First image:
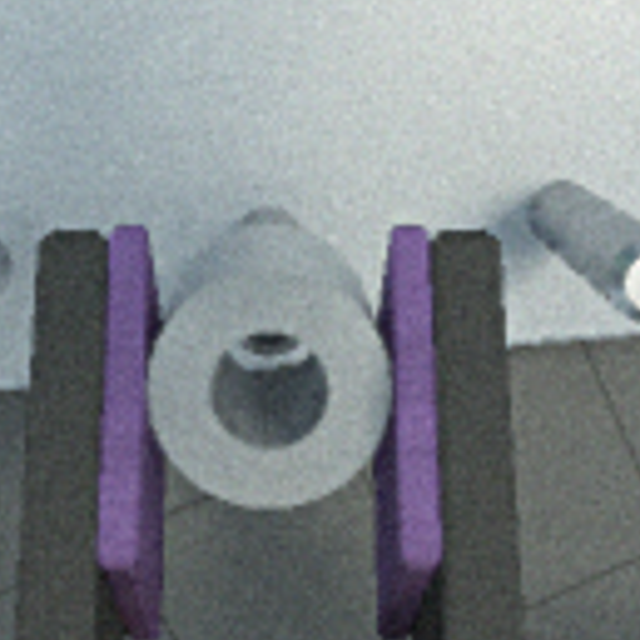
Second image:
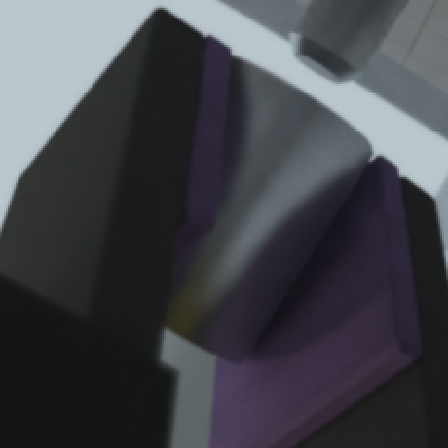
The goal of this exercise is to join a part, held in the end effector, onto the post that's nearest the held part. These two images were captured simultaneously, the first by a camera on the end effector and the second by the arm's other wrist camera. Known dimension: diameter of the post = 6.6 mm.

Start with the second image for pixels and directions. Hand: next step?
It's lined up and straight, so guide it straight on.
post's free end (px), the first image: (269, 315)
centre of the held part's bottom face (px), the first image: (269, 324)
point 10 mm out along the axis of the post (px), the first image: (269, 344)
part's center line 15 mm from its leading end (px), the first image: (269, 373)
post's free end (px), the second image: (317, 68)
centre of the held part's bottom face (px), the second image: (296, 101)
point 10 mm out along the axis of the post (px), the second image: (249, 175)
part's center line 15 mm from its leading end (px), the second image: (194, 264)
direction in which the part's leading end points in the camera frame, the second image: [0.53, -0.84, -0.07]
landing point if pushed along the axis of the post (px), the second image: (317, 68)
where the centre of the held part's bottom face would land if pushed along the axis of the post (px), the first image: (269, 316)
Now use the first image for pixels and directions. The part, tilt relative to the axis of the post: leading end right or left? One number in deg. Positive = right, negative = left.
0
